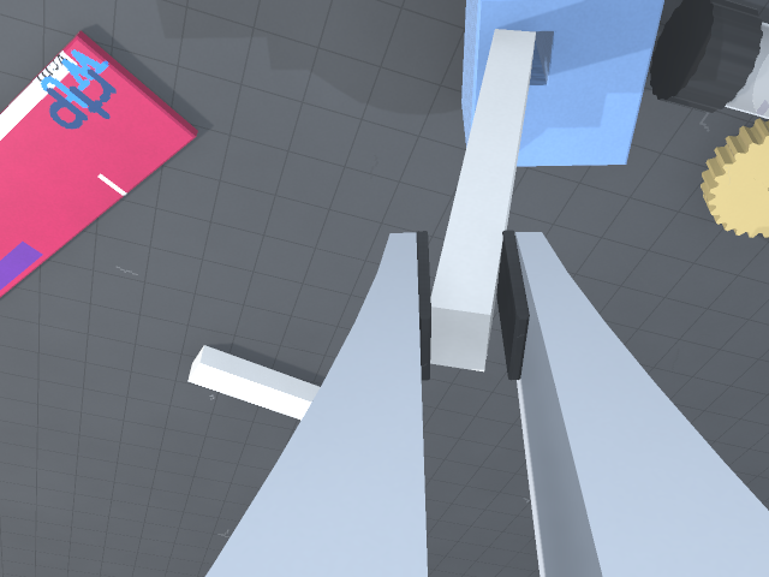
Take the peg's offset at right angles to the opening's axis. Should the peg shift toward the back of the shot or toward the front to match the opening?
Toward the back
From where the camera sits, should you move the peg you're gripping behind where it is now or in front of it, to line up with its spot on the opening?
Behind
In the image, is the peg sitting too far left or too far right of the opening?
Left
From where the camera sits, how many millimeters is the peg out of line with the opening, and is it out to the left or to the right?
3.6 mm, to the left
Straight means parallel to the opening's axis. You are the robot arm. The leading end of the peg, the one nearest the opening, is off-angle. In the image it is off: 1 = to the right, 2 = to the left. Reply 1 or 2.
1
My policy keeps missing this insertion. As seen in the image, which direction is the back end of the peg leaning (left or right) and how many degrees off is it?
Left, 11 degrees
